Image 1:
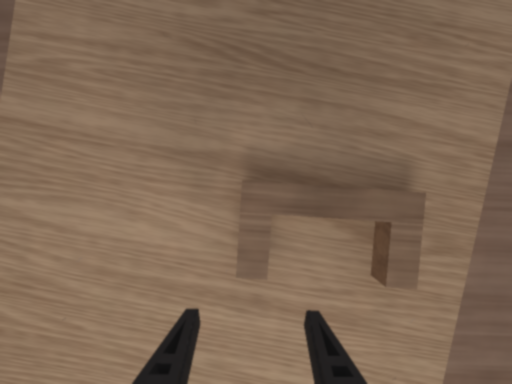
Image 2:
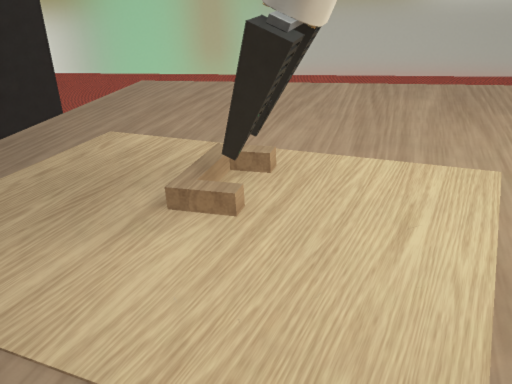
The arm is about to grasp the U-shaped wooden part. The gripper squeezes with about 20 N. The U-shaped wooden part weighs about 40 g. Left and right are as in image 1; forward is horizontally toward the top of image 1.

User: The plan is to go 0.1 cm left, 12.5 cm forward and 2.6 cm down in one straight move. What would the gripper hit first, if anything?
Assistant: Nothing
